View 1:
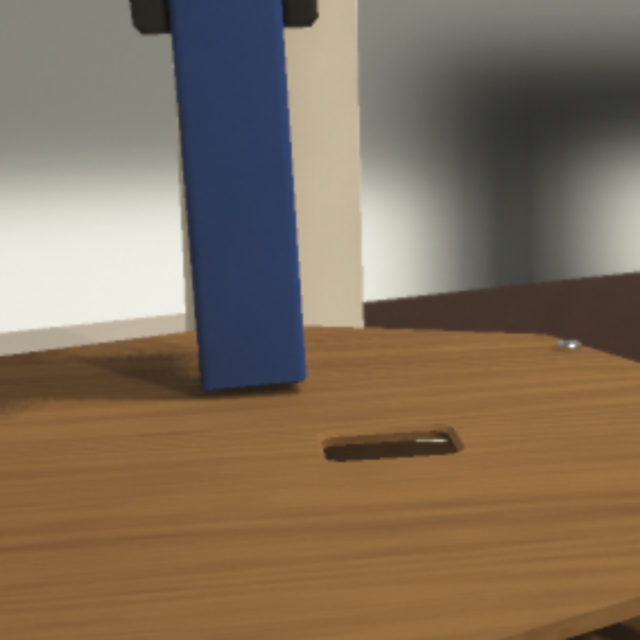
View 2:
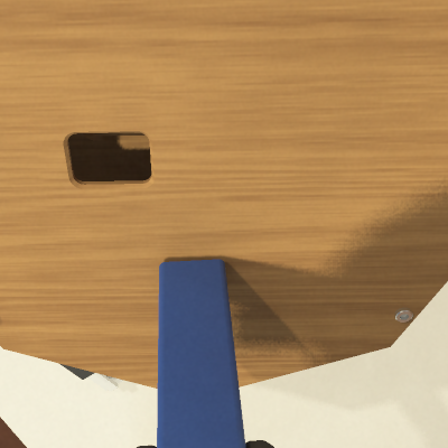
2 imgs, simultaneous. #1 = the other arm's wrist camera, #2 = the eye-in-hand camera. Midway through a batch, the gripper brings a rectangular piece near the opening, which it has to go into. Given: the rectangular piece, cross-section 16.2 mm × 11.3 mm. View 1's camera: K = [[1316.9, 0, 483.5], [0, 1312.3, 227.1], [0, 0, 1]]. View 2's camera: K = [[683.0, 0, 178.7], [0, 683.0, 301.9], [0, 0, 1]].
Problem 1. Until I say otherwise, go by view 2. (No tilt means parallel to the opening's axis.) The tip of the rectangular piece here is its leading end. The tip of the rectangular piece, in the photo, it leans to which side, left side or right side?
left
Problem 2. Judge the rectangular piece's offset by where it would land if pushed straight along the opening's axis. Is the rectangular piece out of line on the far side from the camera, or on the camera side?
On the far side from the camera, 30.2 mm.
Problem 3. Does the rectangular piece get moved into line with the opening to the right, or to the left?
left
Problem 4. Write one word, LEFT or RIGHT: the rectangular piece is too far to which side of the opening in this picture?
RIGHT
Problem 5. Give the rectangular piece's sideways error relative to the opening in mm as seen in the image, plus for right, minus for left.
+21.5 mm
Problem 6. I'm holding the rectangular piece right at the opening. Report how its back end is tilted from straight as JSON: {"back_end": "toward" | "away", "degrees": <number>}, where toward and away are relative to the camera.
{"back_end": "toward", "degrees": 4.2}
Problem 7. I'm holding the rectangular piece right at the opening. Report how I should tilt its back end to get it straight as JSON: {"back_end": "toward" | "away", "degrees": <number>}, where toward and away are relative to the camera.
{"back_end": "away", "degrees": 4.2}
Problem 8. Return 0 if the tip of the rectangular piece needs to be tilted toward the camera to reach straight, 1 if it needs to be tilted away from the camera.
0
